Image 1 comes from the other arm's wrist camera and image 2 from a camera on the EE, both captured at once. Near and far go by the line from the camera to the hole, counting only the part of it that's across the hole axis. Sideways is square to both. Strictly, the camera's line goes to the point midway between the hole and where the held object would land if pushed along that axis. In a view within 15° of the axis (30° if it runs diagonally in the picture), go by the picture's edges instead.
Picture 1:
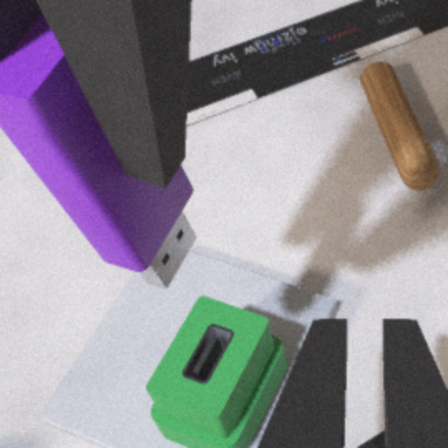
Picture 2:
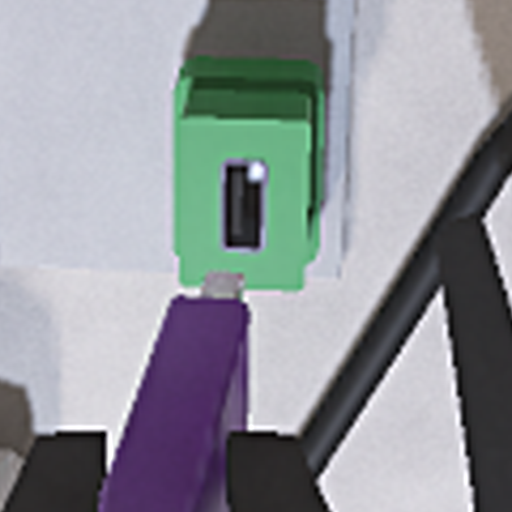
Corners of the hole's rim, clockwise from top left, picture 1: x=211, y=325, x=232, y=333, x=205, y=382, x=184, y=374
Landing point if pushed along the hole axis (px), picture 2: x=239, y=201
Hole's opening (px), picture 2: x=243, y=206
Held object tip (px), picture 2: x=225, y=315
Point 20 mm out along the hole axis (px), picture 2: x=236, y=263
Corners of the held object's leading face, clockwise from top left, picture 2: x=206, y=269, x=244, y=272, x=243, y=360, x=206, y=357
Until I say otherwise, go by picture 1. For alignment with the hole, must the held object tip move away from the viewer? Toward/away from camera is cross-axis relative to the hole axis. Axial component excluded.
No
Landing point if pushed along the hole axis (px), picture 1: x=207, y=349
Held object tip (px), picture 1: x=172, y=260
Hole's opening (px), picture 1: x=208, y=353
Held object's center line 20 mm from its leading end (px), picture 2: x=198, y=406
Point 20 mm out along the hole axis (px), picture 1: x=191, y=308
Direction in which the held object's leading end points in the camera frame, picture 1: [0.12, 0.56, 0.82]
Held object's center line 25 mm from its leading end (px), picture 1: x=121, y=179
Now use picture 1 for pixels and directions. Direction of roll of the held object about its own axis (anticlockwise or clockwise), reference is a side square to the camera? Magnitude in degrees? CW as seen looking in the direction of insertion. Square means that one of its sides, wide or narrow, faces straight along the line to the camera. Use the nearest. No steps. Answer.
34.7° anticlockwise
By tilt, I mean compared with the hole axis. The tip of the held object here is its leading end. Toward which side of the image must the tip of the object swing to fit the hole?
Left
